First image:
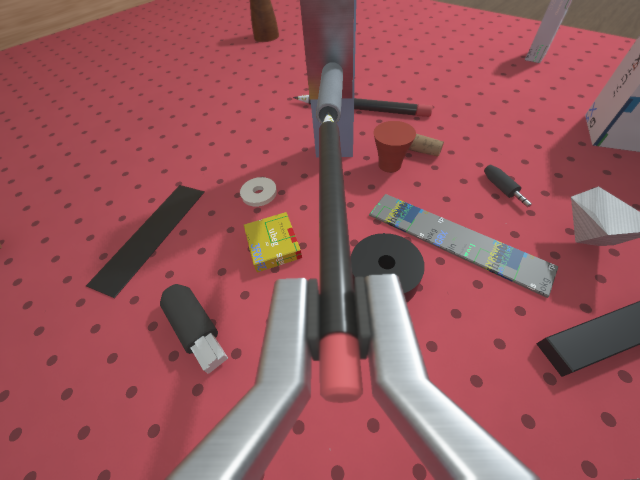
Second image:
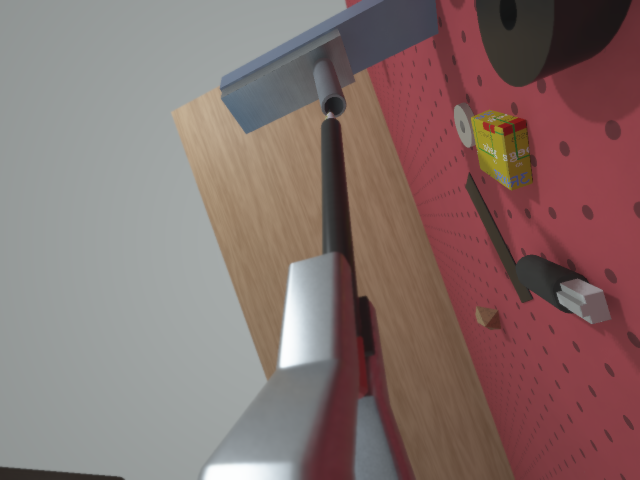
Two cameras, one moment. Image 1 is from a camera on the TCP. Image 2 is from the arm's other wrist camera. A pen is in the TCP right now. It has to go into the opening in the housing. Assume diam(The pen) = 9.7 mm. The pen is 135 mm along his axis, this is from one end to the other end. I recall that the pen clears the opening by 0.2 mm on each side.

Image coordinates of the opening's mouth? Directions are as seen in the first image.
(328, 115)
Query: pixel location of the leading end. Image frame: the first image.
(328, 112)
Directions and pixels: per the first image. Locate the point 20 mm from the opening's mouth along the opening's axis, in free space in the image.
(325, 138)
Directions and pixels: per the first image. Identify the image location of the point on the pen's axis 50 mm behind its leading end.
(330, 169)
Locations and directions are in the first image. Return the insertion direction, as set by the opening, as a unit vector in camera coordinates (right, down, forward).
[0.07, -0.80, 0.59]
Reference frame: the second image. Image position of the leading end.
(329, 109)
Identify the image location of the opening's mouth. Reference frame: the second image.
(333, 106)
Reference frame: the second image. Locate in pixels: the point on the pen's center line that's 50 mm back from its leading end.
(333, 166)
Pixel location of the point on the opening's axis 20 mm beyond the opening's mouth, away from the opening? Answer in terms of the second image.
(340, 127)
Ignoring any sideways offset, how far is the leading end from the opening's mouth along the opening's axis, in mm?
1.7 mm
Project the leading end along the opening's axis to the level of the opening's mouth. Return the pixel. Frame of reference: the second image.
(329, 108)
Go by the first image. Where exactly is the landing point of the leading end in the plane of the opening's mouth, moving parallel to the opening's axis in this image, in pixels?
(328, 110)
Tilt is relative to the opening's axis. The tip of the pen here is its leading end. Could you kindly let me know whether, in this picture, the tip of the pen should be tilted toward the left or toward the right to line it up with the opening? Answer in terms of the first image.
The tip should be tilted toward the right.
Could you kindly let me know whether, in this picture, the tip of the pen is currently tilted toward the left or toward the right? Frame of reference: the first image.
The tip is tilted toward the left.
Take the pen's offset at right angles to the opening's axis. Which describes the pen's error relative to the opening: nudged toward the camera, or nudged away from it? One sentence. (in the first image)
It's nudged toward the camera.
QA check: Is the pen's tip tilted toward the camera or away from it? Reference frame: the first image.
The tip is tilted 6° away from the camera.
